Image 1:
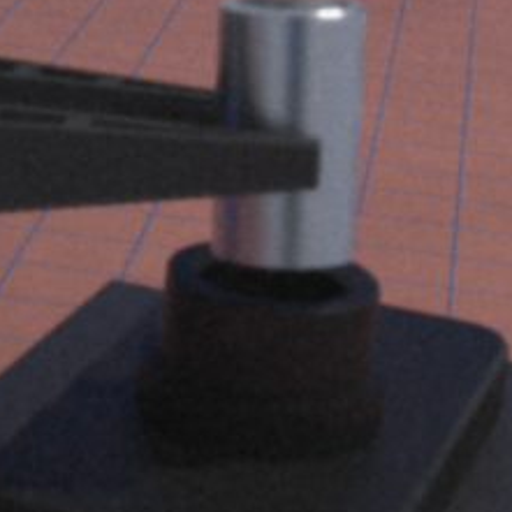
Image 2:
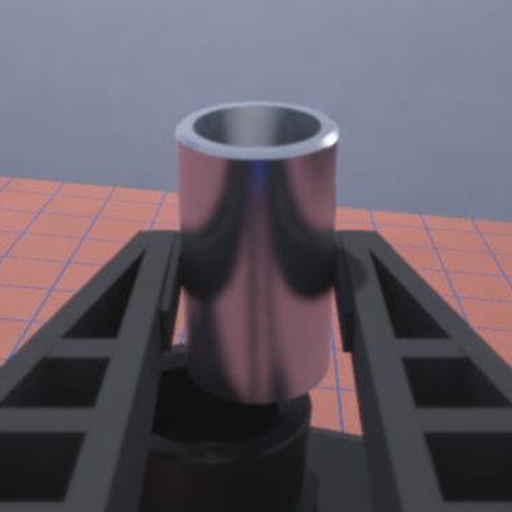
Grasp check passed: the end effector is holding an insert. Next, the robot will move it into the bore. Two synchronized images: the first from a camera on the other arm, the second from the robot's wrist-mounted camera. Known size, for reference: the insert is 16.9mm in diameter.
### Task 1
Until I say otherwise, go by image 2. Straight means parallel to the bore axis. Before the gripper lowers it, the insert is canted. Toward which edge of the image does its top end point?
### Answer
Left
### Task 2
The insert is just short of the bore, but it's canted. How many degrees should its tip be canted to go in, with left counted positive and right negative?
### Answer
+5°
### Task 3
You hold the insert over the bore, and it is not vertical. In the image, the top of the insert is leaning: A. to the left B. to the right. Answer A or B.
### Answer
A
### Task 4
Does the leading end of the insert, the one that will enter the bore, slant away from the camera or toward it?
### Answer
away
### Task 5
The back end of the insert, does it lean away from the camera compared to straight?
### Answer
No
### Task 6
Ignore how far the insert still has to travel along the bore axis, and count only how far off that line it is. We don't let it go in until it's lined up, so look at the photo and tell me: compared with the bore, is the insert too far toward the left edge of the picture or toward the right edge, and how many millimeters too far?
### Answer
Toward the right edge, 5.8 mm
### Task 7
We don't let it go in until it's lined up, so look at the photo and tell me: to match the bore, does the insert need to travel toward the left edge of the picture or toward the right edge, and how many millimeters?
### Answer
Toward the left edge, 5.8 mm
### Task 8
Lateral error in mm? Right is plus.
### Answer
5.8 mm
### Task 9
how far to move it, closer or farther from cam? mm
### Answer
closer, 1.1 mm
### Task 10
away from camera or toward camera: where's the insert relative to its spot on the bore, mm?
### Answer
away from camera, 1.1 mm
